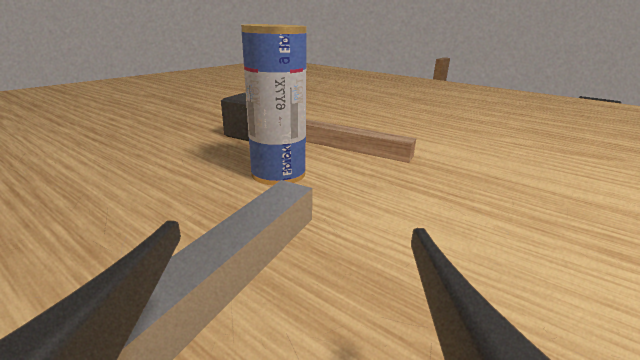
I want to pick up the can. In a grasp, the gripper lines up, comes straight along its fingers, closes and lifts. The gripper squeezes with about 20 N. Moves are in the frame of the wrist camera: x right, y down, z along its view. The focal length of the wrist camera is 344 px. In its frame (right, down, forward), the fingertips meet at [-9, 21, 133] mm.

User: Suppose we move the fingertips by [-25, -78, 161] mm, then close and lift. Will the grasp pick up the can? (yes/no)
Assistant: no
